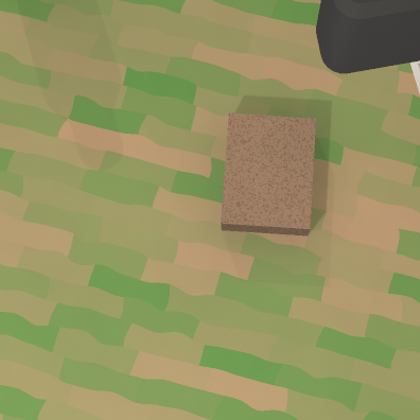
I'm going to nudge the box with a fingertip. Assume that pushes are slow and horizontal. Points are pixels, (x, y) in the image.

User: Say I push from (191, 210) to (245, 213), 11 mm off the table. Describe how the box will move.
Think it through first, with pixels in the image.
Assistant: In the image, it goes mostly right.
The center of mass is at (268, 174).
The push's line passes below the center of mass.
Pushing right, below the center of mass, turns it counterclockwise.
Answer: It slides, and turns counterclockwise by about 25° (seen from above).
